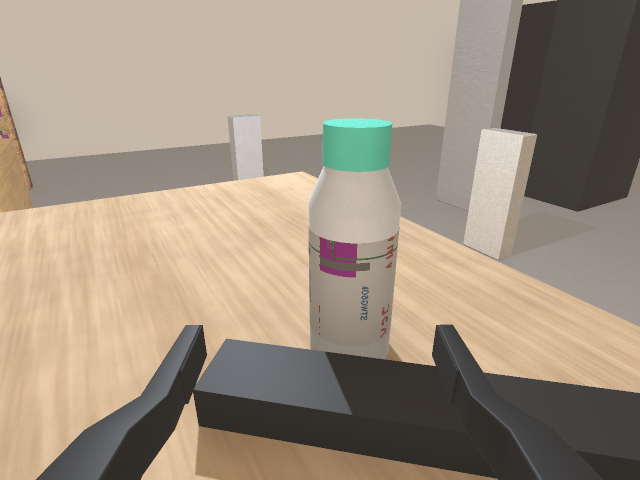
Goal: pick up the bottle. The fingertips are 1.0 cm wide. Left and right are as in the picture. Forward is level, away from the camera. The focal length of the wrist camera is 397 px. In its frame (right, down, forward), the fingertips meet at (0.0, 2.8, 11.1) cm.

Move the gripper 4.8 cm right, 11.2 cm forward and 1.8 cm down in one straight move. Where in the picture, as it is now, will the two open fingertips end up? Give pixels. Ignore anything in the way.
(348, 239) and (464, 239)

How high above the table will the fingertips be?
4.4 cm

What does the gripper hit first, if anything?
The bottle

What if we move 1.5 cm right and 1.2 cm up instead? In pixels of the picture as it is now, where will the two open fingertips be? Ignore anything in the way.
(256, 303) and (496, 303)

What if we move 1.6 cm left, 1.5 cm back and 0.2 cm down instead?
(124, 384) and (383, 384)

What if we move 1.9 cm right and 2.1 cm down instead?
(277, 398) and (489, 397)

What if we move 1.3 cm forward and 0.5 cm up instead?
(214, 298) and (424, 298)

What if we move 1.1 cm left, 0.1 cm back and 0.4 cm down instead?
(166, 354) and (393, 354)

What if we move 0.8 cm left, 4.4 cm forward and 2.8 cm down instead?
(222, 328) and (378, 328)
